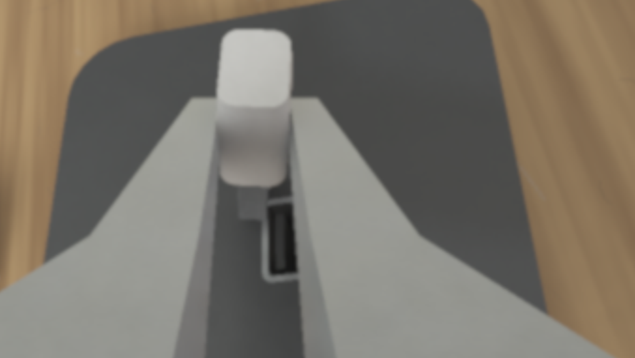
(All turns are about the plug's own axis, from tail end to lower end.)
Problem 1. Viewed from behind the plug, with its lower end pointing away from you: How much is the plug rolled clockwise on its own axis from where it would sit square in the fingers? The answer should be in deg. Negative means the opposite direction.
3
